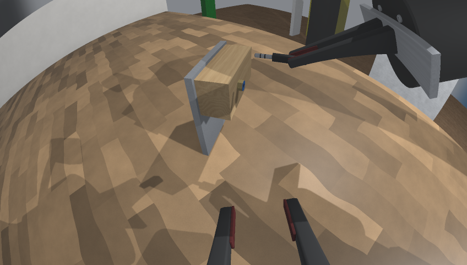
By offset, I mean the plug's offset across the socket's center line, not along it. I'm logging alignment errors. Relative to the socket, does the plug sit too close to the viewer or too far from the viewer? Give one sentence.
It sits too close to the viewer.
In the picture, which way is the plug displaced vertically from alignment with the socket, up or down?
Up
